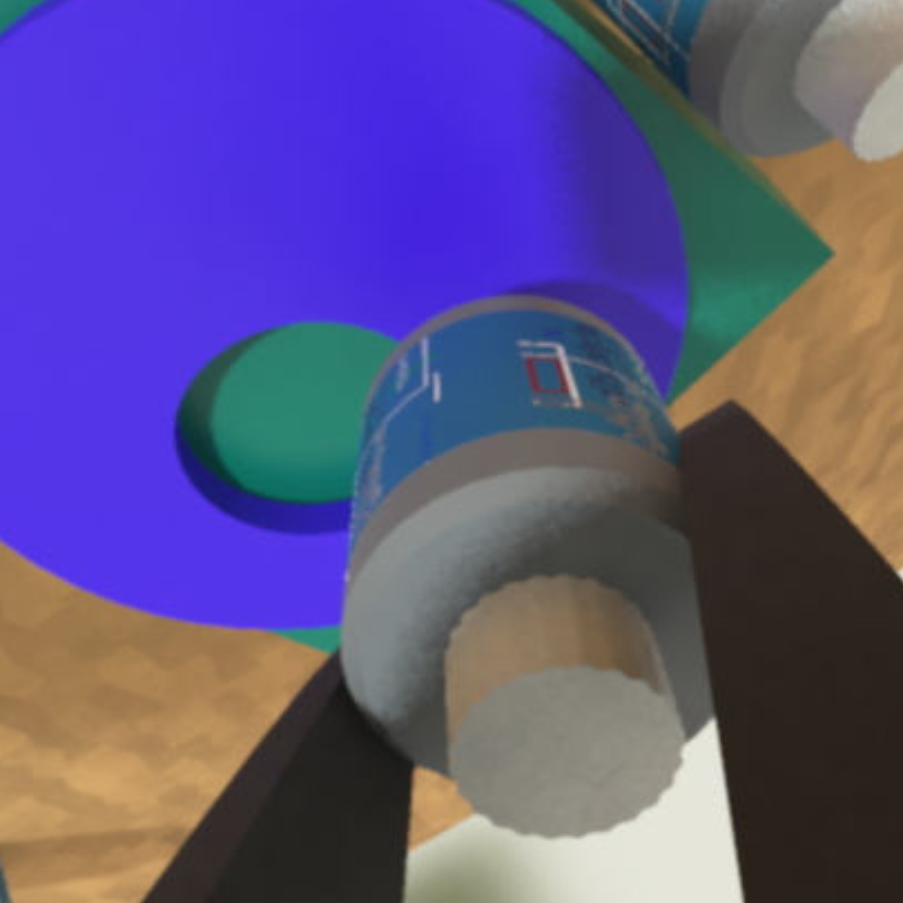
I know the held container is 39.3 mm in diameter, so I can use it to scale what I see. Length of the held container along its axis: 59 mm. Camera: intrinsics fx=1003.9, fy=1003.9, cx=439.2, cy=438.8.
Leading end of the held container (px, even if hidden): (509,428)
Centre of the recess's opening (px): (315,437)
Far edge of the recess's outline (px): (341,531)
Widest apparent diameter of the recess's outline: 276 px
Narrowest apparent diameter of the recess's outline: 211 px
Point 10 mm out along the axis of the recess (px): (319,479)
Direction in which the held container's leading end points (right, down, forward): [-0.02, -0.47, 0.88]
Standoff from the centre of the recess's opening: 23 mm
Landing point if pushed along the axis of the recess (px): (479,334)
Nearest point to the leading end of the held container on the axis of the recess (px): (324,539)

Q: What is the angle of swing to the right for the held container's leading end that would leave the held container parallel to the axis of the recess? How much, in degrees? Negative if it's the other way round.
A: -6

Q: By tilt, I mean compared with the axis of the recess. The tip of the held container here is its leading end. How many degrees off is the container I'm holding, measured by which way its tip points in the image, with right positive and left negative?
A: 6°

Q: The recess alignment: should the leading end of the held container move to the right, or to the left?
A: Left

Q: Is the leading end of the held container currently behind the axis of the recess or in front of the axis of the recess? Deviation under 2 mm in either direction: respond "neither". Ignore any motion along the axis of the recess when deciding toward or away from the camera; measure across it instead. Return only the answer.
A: In front

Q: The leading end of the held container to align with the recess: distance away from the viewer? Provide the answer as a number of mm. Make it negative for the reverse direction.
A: 14

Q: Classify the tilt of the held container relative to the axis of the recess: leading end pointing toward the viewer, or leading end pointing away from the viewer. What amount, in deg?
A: Away, 13°

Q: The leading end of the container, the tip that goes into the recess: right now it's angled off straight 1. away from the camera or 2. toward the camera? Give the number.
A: 1
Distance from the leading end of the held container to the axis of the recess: 31 mm
